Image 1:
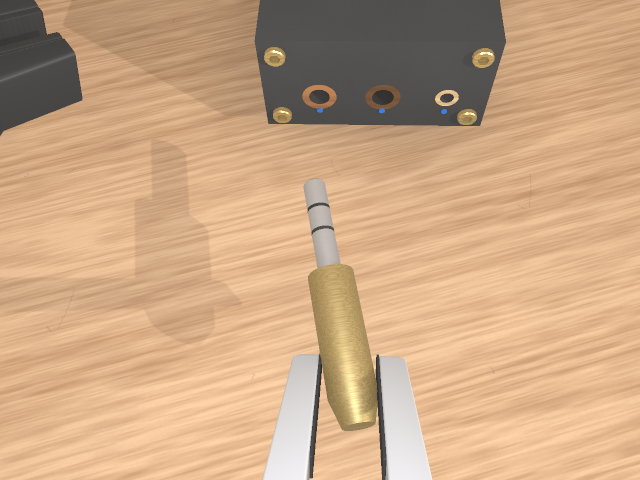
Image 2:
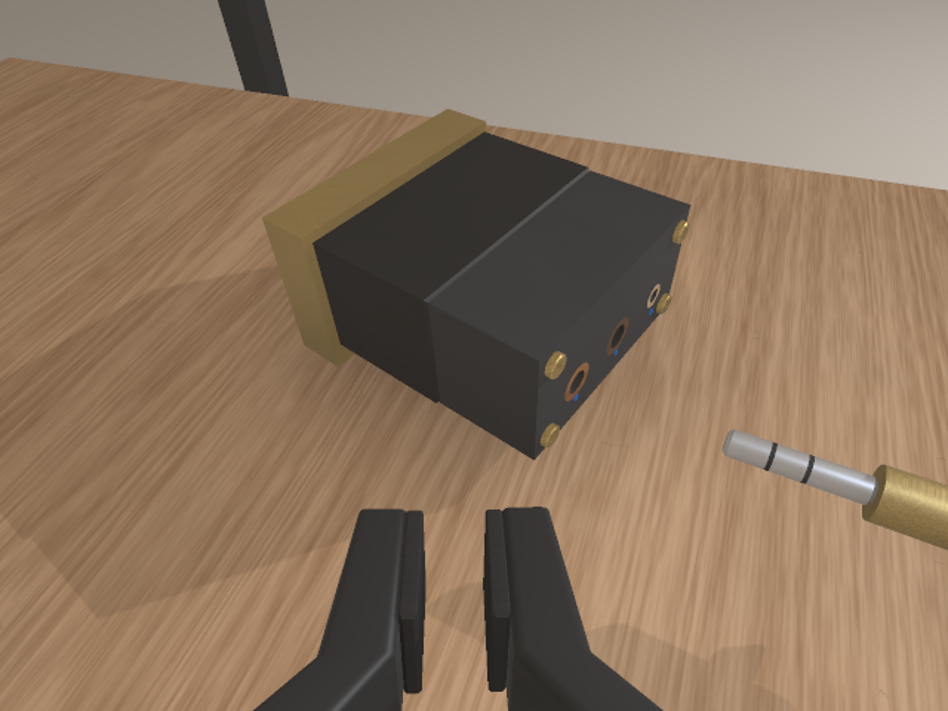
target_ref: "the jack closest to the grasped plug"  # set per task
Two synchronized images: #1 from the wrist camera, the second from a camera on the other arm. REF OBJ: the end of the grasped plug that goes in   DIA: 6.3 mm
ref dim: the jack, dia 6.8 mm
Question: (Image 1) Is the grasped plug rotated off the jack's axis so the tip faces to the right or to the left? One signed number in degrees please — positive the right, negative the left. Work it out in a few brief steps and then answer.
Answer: Tip at (313, 182)
50 mm back along its center line: (343, 346)
If it were straight, that would be at (304, 349)
The difference has a component of 39.1 px to the right
At about 4.02 px/mm, that's 39.1 / 4.02 = 9.7 mm
Its back end leans asin(9.7 / 50) = 11° that way, so its tip points to the left
=> -11
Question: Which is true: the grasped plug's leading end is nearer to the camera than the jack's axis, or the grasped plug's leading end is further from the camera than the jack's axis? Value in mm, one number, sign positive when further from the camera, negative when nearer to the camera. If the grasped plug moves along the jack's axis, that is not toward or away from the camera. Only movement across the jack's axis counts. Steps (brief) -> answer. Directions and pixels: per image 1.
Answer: Image 1: tip at (313, 182), jack at (319, 96)
Image 2: tip at (725, 441), jack at (576, 382)
Let g be the gap along the axis, d the offset away from image 1's camera, and s the offset to the right in image 1
s ≈ -0.3 mm
In image 1 it looks 24.2 mm out along the axis: 0.74 g + 0.67 d = 24.2
In image 2 it looks -3.7 mm across the axis (down is positive): 0.67 d - 0.74 s = -3.7
Solving: g = 38.0 mm, d = -5.9 mm
=> -5.9
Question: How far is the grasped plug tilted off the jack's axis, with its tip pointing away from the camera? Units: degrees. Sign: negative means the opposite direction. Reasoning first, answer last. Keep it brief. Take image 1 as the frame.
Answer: If it were straight, the grasped plug would be seen about 56° from end-on
It's seen about 55° from end-on
Its back end leans 56 - 55 = 1° nearer to the camera, so its tip points further from the camera
=> 1
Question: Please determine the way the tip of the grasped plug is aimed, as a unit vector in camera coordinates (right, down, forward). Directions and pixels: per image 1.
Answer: [-0.16, -0.86, 0.48]
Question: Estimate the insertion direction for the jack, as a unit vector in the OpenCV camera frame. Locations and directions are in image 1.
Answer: [0.04, -0.88, 0.48]
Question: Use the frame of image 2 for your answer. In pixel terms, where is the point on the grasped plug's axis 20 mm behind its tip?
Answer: (821, 474)
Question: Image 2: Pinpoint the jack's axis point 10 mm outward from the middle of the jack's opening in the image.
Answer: (611, 400)
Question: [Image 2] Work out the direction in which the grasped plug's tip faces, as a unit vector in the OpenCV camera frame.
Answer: [-0.89, -0.31, 0.34]
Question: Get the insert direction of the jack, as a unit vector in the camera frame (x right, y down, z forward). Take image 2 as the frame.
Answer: [-0.78, -0.43, 0.45]
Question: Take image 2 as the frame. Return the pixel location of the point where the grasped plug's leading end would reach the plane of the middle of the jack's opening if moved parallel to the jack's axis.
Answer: (578, 366)
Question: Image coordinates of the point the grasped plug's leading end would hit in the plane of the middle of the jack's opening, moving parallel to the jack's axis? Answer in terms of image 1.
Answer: (319, 84)
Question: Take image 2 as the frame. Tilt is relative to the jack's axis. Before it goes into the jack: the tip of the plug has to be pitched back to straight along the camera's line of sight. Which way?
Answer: Away from the lens
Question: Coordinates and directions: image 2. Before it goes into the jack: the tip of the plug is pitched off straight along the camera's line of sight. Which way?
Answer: Toward the lens
